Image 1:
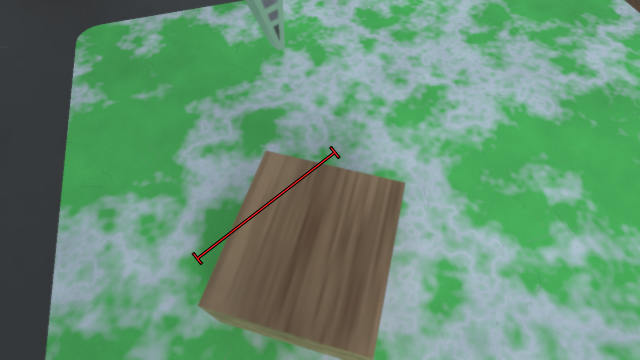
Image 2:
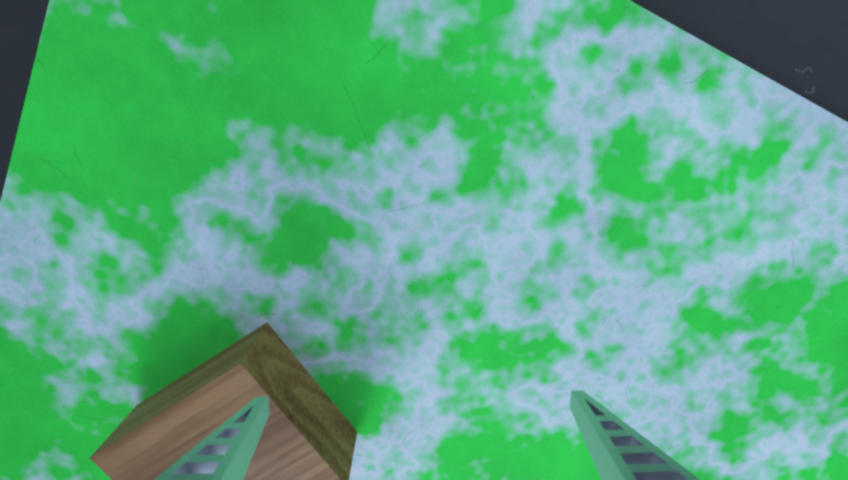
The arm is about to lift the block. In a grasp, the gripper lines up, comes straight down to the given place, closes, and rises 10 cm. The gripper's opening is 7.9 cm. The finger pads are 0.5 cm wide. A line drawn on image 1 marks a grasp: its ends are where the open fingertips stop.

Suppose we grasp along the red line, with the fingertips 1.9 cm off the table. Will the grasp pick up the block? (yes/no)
no
